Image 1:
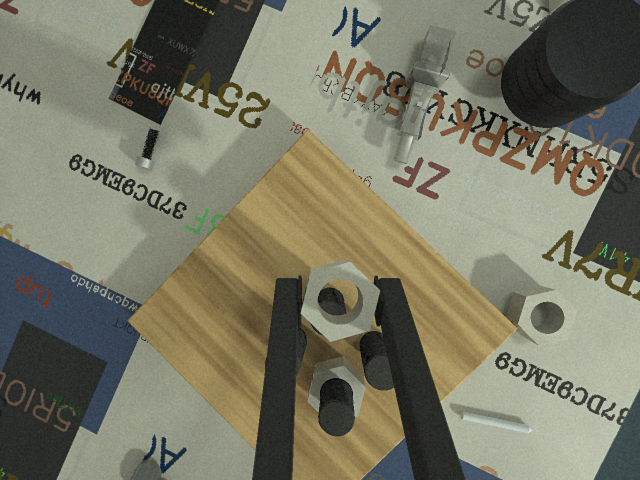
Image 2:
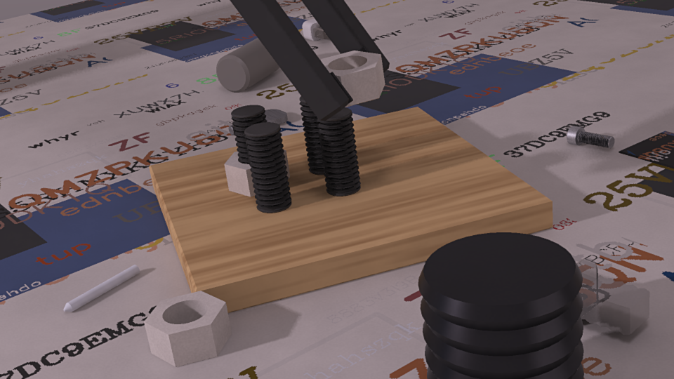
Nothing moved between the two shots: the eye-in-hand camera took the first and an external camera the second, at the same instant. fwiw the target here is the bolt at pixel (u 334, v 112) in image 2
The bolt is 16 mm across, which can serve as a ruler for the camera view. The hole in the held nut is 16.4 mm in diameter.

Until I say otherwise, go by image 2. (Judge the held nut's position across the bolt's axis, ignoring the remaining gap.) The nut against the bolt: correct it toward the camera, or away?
away
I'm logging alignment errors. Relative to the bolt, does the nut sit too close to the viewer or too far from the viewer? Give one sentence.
It sits too close to the viewer.
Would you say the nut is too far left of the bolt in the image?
No
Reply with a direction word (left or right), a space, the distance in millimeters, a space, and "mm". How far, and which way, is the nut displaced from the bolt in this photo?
right 8.7 mm
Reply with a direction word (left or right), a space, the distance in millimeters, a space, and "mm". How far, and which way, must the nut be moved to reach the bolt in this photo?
left 8.7 mm
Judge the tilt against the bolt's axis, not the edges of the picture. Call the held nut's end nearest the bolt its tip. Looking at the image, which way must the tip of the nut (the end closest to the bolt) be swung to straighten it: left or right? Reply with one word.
left
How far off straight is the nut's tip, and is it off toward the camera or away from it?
4°, away from the camera
